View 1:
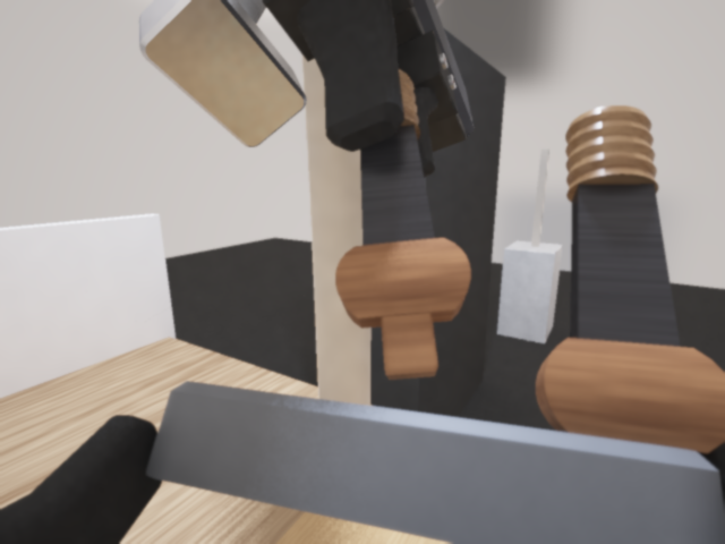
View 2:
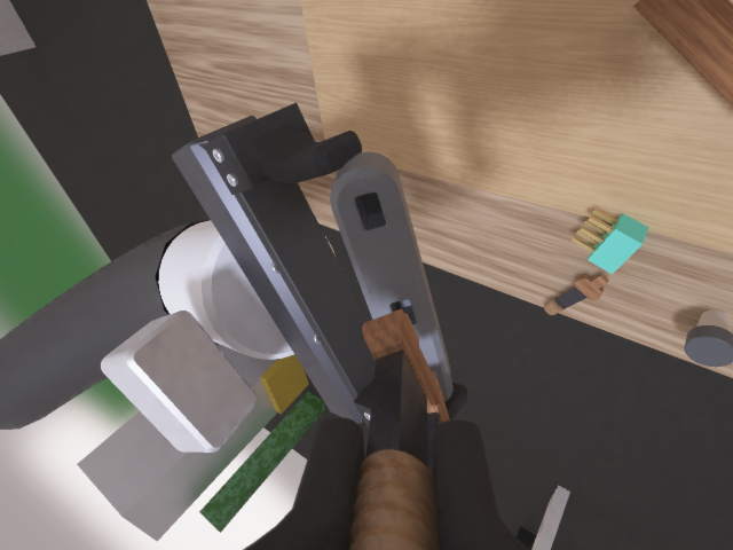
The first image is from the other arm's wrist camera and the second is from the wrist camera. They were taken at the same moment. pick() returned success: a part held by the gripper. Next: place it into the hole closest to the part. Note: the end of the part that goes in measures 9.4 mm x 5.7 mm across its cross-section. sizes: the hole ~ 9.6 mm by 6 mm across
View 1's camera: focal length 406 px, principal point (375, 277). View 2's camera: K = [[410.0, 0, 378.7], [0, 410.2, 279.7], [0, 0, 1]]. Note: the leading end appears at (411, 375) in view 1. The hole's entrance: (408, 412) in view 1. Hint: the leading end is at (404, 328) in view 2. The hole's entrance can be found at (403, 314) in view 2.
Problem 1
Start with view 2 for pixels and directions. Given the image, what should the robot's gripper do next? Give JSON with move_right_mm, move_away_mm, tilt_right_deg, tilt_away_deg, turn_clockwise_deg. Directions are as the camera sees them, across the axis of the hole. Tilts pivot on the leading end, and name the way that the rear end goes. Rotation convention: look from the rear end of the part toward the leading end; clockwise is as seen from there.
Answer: {"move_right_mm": 0.0, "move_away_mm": 0.0, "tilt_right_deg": 2, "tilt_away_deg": 12, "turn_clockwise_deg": 9}
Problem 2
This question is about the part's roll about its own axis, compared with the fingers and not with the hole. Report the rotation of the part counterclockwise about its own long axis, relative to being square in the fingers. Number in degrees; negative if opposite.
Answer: 22
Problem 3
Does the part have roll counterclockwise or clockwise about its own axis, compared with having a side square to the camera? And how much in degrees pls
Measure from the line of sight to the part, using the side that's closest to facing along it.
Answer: counterclockwise, 25 degrees
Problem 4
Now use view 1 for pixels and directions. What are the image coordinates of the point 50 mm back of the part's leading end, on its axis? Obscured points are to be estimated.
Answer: (389, 153)
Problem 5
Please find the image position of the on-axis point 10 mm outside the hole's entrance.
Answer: (414, 355)
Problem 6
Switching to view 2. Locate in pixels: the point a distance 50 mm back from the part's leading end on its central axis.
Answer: (398, 462)
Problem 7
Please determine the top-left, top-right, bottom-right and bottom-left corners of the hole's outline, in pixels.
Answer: (389, 304), (409, 299), (417, 325), (398, 329)
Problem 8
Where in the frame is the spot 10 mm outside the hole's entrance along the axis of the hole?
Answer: (404, 336)
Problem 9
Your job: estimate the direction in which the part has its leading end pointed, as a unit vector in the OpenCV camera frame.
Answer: [0.08, -0.35, 0.93]
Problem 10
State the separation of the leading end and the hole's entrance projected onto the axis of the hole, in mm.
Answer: 6.4 mm
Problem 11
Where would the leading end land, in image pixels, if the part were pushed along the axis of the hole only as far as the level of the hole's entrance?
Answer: (403, 314)
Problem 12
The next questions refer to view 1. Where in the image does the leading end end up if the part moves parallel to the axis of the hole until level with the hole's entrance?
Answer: (408, 412)
